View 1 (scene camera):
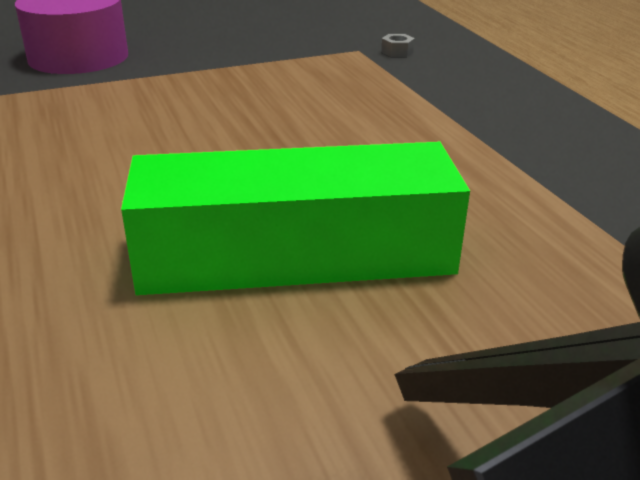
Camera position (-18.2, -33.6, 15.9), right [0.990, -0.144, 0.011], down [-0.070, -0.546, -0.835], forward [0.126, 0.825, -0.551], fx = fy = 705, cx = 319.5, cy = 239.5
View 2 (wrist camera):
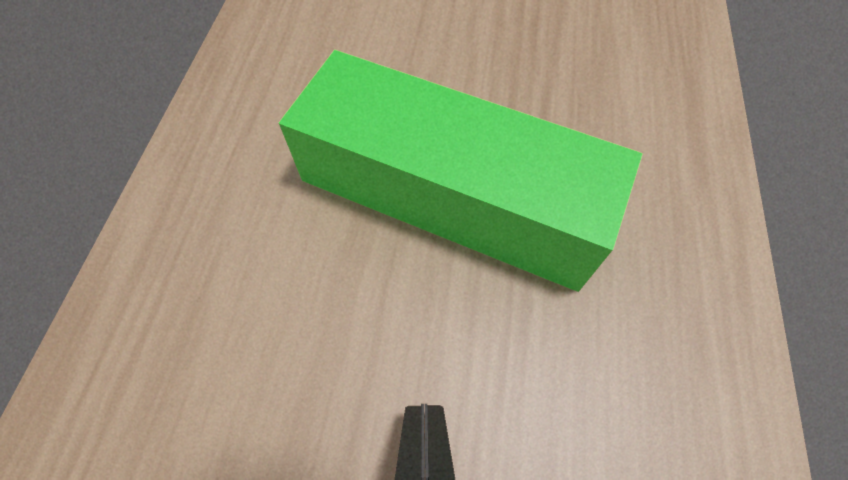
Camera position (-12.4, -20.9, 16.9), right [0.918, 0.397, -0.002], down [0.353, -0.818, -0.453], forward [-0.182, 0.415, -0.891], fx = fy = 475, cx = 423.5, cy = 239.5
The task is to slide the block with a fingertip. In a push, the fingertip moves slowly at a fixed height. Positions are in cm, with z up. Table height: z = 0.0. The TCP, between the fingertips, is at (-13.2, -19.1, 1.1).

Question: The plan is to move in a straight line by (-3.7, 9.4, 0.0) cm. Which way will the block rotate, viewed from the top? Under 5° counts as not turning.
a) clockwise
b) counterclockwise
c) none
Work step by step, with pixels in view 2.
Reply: The push goes from (424, 413) to (431, 153).
In view 2, it goes mostly up.
The center of mass is at (454, 168). Projected to the push's height, it's at (453, 178).
The push's line passes left of the center of mass.
Pushing up, left of the center of mass, turns it clockwise.
Answer: a
